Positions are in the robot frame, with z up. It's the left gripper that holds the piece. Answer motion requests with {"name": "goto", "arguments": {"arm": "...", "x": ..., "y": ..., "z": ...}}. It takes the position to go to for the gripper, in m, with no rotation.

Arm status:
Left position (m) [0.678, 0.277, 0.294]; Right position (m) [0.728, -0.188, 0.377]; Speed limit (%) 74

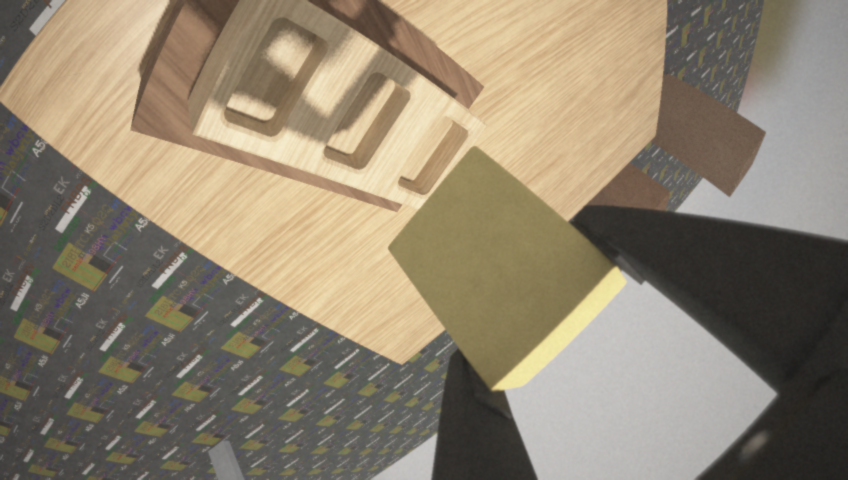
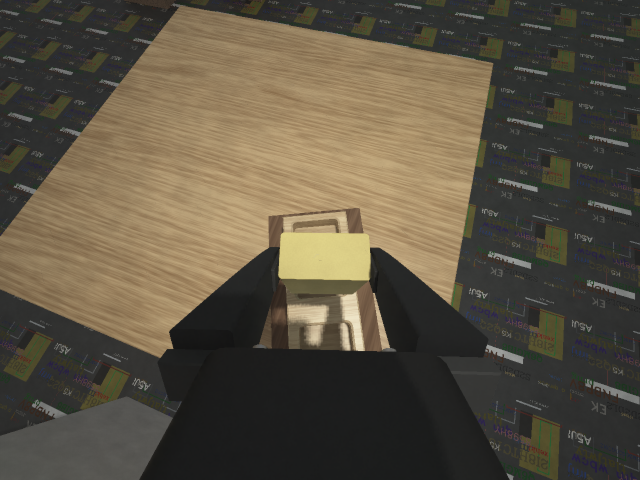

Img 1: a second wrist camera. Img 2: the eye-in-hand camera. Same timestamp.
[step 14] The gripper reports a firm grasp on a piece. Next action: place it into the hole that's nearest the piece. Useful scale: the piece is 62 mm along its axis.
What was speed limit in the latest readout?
74%
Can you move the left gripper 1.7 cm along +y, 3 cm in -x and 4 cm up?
{"name": "goto", "arguments": {"arm": "left", "x": 0.648, "y": 0.294, "z": 0.334}}
